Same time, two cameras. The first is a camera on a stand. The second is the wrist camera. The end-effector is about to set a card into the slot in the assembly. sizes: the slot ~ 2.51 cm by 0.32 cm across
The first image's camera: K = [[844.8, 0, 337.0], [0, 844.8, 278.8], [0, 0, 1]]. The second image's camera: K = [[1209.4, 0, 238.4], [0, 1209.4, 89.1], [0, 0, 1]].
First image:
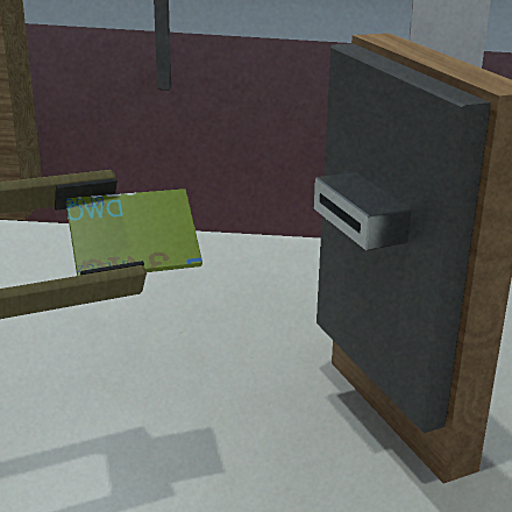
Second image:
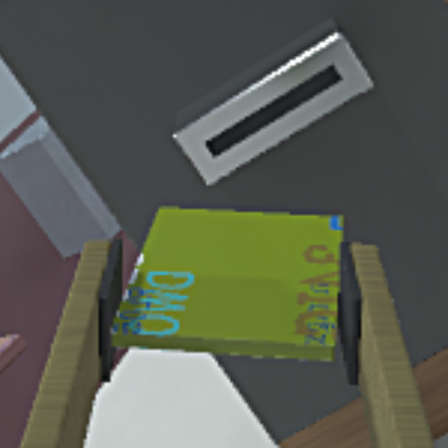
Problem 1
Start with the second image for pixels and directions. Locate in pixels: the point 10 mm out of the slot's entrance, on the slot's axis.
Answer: (274, 129)
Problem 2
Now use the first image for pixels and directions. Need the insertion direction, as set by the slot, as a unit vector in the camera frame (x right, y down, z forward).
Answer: [0.88, -0.17, 0.44]
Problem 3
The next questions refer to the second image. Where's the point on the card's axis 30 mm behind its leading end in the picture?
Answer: (223, 336)
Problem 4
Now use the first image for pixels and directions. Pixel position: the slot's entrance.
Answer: (339, 212)
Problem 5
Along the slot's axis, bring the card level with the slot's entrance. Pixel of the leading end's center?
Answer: (331, 206)
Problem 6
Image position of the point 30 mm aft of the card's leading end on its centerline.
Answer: (79, 237)
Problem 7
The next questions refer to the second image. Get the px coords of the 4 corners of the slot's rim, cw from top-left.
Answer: (203, 143), (332, 63), (343, 79), (214, 158)
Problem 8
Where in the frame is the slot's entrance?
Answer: (272, 111)
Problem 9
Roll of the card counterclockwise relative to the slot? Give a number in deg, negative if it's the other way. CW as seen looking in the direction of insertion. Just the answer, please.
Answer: -33.4
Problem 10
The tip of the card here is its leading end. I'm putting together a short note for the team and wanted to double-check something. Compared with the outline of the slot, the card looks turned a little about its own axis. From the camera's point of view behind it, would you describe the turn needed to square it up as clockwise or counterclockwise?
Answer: Counterclockwise
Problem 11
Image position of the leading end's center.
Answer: (250, 218)
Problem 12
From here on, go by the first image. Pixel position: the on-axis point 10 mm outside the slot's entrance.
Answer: (308, 217)
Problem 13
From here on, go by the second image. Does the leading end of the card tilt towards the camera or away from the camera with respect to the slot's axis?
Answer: towards
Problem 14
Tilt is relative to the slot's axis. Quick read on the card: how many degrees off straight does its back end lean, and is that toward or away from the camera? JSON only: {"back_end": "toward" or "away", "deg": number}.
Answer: {"back_end": "away", "deg": 3.6}
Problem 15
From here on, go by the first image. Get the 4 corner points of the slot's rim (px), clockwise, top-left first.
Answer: (319, 192), (360, 223), (360, 234), (319, 202)
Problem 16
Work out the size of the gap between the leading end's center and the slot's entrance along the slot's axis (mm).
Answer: 42.4 mm
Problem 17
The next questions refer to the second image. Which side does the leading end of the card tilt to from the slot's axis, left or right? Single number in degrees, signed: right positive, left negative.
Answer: 6.4
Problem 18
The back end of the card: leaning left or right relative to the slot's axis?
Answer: left
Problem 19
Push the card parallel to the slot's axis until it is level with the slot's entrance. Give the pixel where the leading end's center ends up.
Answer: (247, 126)
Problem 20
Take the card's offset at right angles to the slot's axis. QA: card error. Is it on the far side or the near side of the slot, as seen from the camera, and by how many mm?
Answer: Far side, 2.2 mm
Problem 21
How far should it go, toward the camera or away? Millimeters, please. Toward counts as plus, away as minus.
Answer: +2.2 mm
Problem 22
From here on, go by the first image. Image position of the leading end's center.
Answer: (193, 226)
